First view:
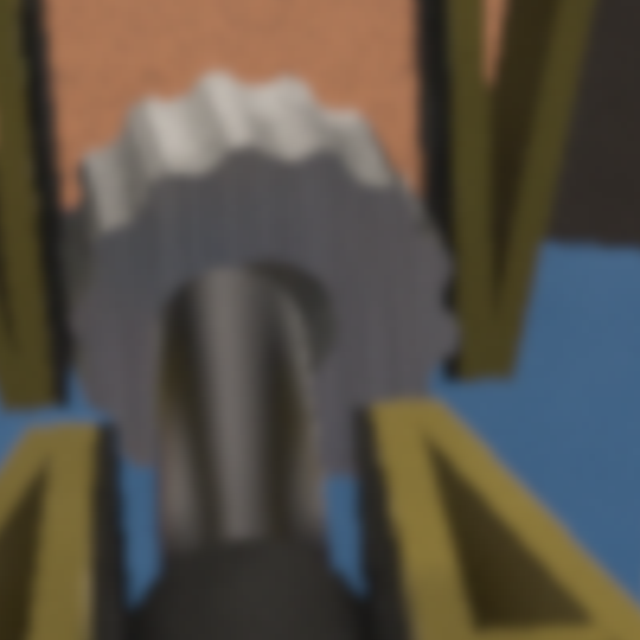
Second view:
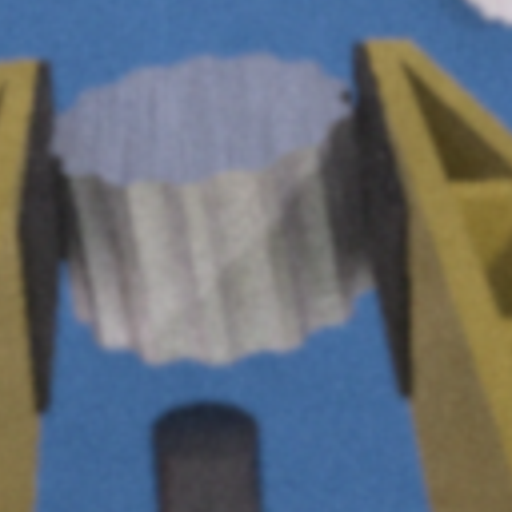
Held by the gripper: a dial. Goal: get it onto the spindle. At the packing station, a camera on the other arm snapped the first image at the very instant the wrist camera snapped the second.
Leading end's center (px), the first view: (265, 328)
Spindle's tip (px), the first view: (228, 338)
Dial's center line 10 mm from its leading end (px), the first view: (242, 266)
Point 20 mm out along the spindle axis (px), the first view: (219, 208)
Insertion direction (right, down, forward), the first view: [-0.02, 0.34, -0.94]
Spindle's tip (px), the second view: (204, 430)
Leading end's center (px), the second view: (225, 283)
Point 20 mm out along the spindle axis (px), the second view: (188, 180)
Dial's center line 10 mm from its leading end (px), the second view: (203, 159)
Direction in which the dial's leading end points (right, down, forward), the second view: [0.18, 0.94, 0.27]
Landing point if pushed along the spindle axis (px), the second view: (232, 401)
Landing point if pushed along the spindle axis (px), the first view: (272, 398)
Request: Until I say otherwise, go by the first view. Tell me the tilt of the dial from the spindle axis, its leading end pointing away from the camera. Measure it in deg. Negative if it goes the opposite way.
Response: 0.0
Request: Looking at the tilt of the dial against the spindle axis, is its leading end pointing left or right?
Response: Right
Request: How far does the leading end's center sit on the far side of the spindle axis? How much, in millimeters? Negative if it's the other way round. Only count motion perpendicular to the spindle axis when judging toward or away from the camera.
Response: 3.7
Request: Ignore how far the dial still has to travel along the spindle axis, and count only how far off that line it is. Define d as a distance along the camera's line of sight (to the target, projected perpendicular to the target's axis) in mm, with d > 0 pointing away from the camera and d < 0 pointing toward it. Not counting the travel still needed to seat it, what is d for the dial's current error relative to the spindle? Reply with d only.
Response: 3.7
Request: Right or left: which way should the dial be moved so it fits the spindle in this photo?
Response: left
